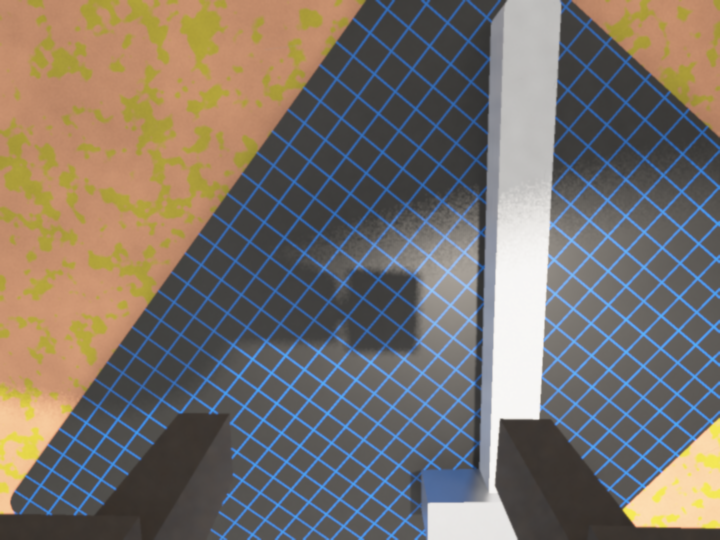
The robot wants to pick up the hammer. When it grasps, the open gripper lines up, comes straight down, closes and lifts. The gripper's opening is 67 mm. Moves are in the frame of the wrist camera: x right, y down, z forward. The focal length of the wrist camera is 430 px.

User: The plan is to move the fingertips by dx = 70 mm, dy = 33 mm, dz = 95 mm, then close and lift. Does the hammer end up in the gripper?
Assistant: Yes
